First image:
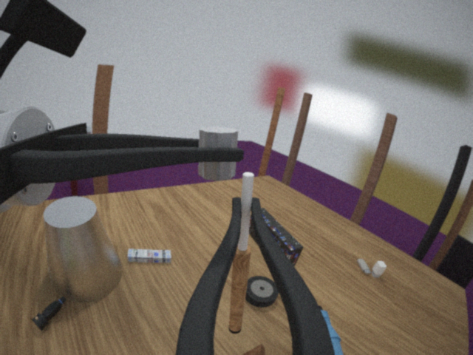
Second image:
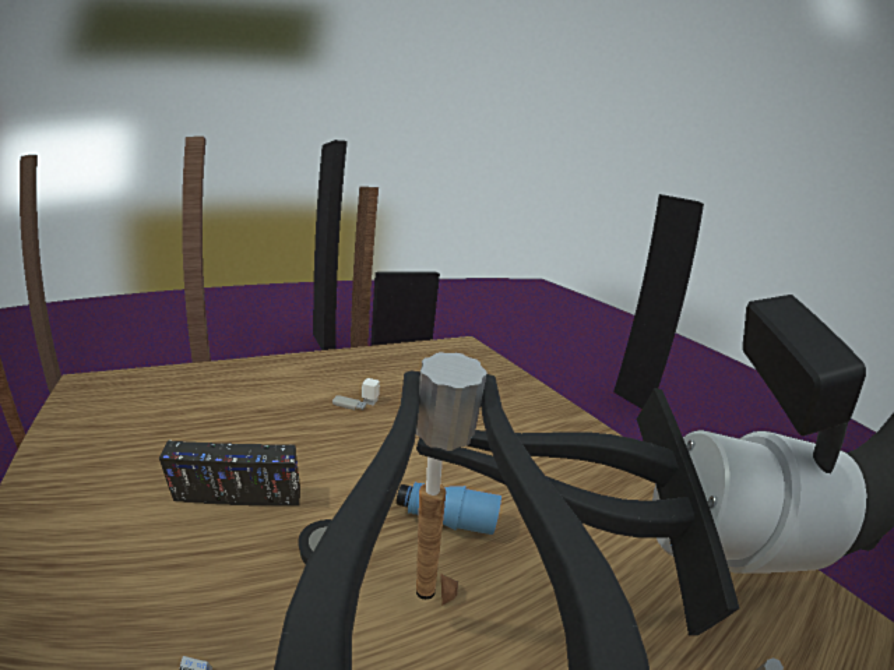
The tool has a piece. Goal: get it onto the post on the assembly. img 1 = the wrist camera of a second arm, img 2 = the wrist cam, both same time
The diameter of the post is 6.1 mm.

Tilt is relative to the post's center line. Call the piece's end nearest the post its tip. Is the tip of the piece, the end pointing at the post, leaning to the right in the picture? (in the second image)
No
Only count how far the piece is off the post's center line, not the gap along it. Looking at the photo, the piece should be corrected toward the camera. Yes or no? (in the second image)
No
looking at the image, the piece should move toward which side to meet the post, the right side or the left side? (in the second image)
the left side
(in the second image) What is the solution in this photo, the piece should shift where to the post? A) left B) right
A
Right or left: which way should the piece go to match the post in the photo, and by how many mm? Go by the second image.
Left, 2.7 mm
